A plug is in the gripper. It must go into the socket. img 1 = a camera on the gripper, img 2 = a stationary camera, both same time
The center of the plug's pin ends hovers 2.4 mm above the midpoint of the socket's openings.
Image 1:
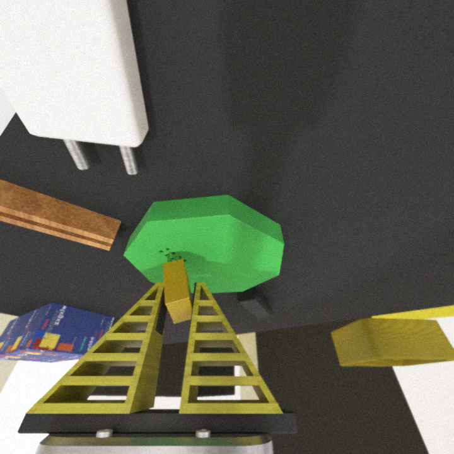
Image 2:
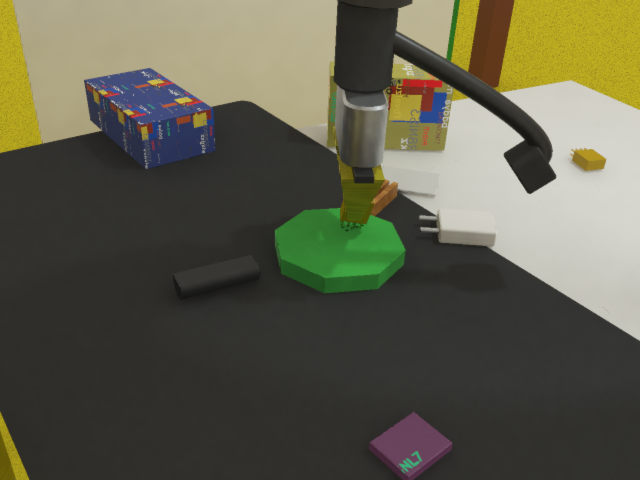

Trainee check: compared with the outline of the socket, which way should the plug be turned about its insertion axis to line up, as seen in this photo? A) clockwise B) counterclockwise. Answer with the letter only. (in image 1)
B
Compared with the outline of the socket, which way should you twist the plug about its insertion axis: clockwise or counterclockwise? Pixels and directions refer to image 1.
Twist it counterclockwise.
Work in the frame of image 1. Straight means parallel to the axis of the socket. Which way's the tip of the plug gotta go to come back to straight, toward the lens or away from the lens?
Toward
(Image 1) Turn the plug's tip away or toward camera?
toward
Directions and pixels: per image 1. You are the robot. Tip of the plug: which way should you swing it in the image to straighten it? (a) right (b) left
a
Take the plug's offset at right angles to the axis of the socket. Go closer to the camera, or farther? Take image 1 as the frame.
Closer.
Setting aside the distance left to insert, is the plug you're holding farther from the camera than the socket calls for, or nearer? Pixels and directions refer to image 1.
Farther
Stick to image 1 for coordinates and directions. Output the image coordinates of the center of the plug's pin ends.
[175, 261]
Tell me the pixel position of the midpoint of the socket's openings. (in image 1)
[173, 256]
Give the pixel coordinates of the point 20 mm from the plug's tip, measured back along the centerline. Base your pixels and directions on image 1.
[178, 289]
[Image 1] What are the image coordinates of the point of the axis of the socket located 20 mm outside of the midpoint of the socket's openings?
[167, 288]
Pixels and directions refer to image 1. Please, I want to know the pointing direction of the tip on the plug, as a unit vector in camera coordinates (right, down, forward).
[-0.27, -0.64, 0.72]
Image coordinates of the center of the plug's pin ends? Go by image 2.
[350, 224]
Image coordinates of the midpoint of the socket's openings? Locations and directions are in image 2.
[352, 226]
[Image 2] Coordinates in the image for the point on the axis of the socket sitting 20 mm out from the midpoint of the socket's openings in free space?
[354, 204]
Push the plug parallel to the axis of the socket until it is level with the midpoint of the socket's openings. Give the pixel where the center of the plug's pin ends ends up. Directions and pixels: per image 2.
[350, 226]
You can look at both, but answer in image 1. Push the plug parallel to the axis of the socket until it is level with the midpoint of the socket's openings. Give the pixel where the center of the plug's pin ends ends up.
[176, 258]
